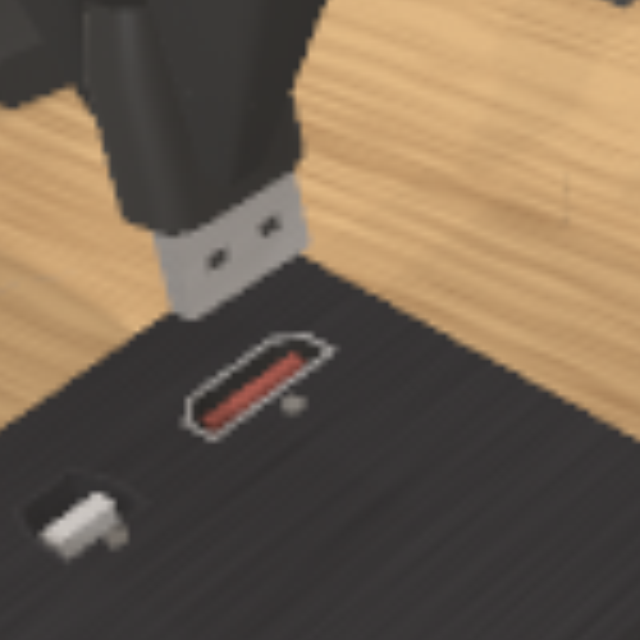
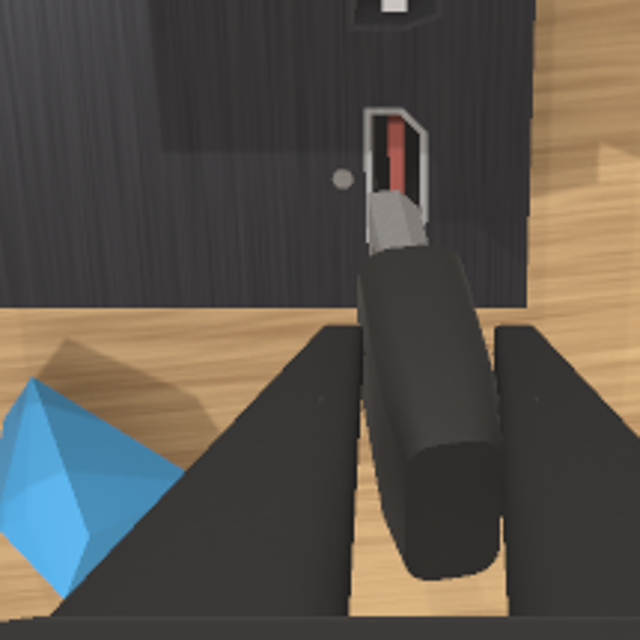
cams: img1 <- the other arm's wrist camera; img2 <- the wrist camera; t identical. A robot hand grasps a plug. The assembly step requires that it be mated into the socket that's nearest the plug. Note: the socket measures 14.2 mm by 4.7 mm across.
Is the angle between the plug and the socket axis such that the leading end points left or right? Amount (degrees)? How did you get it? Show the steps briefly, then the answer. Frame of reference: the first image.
Leading end at x=236, y=278
10 mm back along its center line: x=212, y=177
If it were straight, that would be at x=222, y=186
The difference has a component of 8.3 px left
At about 11.97 px/mm, that's 8.3 / 11.97 = 0.7 mm
Its back end leans asin(0.7 / 10) = 4° that way, so its leading end points right
Answer: 4 degrees right
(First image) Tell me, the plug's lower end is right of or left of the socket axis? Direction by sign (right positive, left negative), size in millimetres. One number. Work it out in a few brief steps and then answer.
Leading end at x=236, y=278, socket at x=252, y=381
Gap along the axis ≈ 12.1 mm
Pushed straight in, it lands at x=251, y=382
Its miss has a component of 0.5 px left
Scale that way ≈ 11.28 px/mm
Offset = 0.5 / 11.28 = 0.0 mm
Answer: 0.0
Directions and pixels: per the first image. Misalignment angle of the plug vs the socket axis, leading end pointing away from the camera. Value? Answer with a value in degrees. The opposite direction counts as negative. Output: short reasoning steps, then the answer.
Leading end at x=236, y=278
10 mm back along its center line: x=212, y=177
If it were straight, that would be at x=222, y=186
The difference has a component of 11.5 px farther from the camera
At about 7.16 px/mm, that's 11.5 / 7.16 = 1.6 mm
Its back end leans asin(1.6 / 10) = 9° that way, so its leading end points closer to the camera
Answer: -9
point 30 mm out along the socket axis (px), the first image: x=211, y=110
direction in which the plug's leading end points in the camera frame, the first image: [0.13, 0.84, 0.53]
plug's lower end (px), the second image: x=393, y=252
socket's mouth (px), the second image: x=396, y=177
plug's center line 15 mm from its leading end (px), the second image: x=420, y=371
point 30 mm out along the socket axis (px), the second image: x=388, y=392
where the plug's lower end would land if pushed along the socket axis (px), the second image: x=396, y=176
